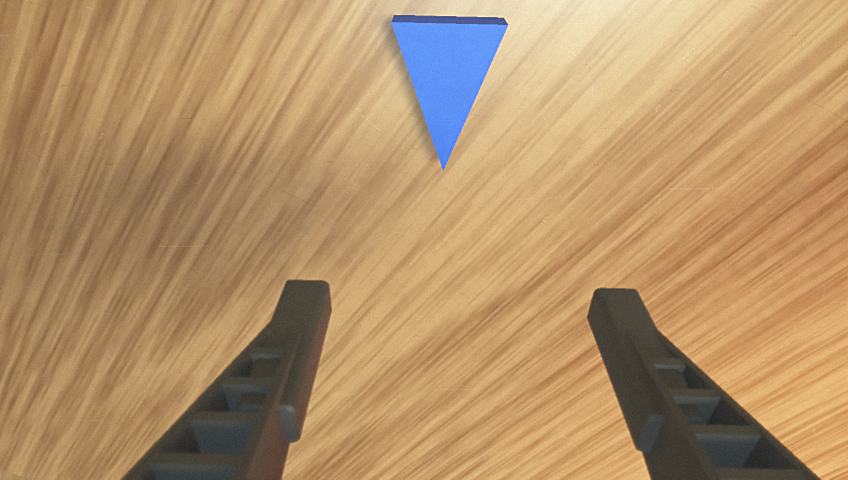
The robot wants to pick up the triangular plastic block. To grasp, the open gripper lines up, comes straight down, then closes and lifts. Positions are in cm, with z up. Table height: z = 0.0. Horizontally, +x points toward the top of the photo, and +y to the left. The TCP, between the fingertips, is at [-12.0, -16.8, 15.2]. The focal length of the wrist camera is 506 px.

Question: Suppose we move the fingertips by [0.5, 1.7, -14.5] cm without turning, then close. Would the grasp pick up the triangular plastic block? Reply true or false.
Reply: false

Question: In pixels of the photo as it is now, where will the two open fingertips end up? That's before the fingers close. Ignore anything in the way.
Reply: [346, 75] and [468, 78]

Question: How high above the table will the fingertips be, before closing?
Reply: 0.7 cm

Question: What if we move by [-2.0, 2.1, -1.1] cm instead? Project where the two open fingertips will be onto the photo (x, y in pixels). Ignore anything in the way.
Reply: [264, 329] and [480, 335]

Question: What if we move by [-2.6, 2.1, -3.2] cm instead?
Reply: [286, 293] and [471, 298]

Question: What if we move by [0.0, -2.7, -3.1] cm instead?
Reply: [455, 220] and [663, 226]
